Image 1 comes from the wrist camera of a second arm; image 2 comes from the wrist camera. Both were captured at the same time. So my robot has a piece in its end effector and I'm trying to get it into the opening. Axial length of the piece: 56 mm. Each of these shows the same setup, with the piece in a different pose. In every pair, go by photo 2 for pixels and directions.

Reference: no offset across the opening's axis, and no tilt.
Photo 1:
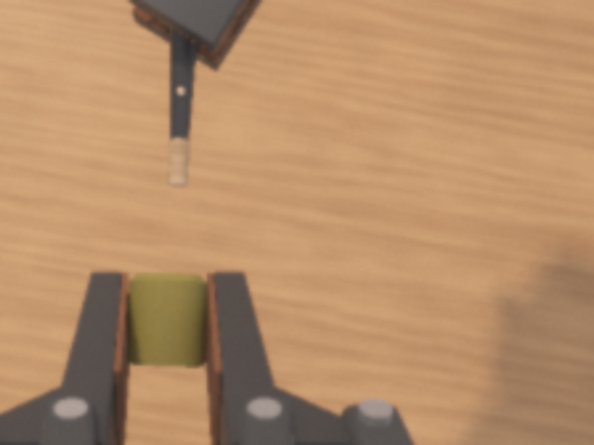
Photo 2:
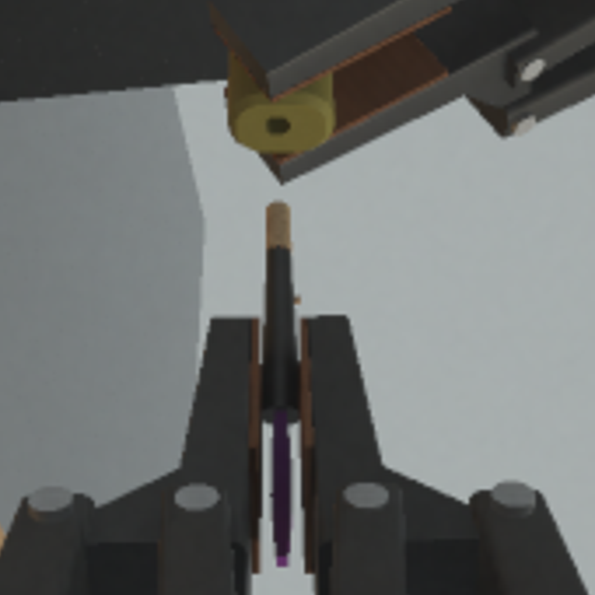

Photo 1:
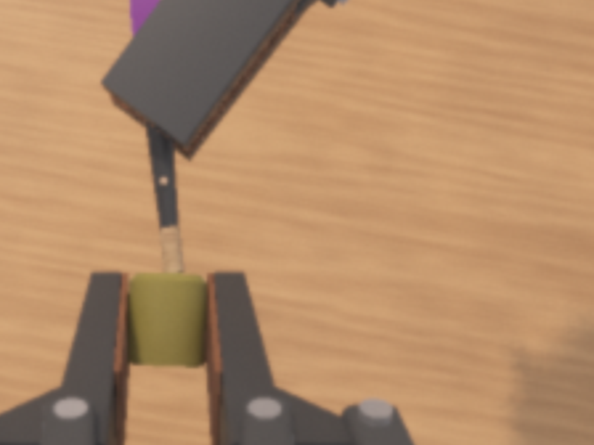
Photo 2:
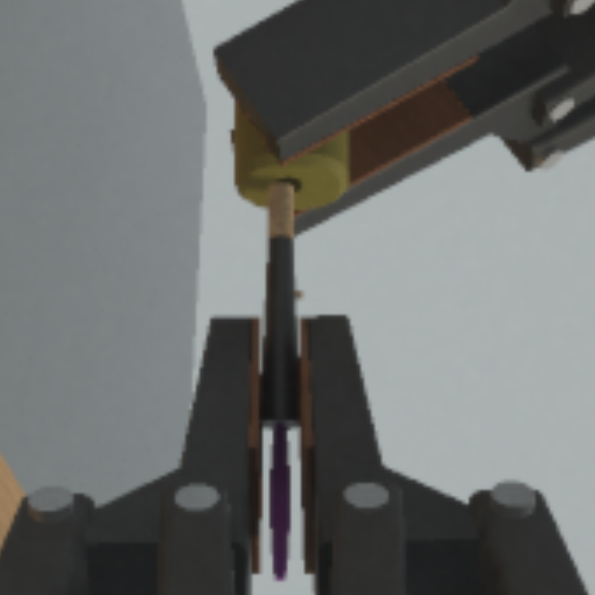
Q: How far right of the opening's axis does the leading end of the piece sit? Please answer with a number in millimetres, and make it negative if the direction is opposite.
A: -1.0

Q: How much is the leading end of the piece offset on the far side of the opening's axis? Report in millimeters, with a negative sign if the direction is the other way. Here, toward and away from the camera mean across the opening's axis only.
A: 0.0
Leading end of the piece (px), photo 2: [280, 188]
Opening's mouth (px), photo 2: [287, 185]
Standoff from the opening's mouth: 0.4 mm

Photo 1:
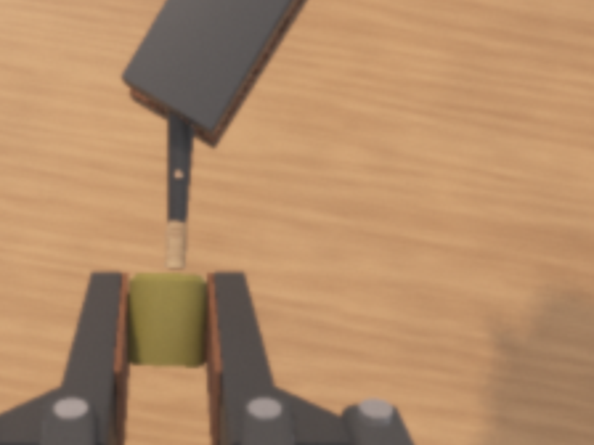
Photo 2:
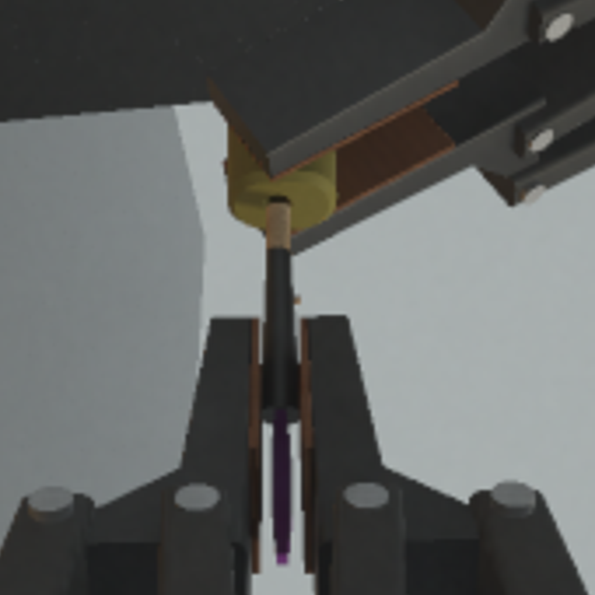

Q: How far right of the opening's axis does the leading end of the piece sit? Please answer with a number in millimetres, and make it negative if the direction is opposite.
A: 0.0

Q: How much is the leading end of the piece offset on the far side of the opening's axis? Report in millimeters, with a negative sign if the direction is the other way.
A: -0.2
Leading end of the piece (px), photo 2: [278, 209]
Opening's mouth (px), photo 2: [278, 203]
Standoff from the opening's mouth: 1.3 mm
